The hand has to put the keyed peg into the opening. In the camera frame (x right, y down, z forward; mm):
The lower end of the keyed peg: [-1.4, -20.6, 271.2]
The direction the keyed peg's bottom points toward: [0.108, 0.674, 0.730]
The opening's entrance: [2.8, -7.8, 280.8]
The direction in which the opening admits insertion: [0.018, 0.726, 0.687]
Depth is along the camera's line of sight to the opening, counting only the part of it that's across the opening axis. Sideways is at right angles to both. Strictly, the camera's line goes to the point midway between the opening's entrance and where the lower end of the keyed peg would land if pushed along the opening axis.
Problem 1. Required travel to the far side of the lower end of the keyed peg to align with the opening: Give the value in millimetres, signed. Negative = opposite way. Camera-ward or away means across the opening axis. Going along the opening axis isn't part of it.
-1.9

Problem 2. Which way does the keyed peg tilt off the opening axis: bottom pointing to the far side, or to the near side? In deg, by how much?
far side, 4 degrees

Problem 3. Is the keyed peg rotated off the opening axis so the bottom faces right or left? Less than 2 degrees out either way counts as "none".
right

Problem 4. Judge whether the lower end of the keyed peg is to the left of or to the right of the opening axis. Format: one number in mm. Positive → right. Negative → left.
-3.9
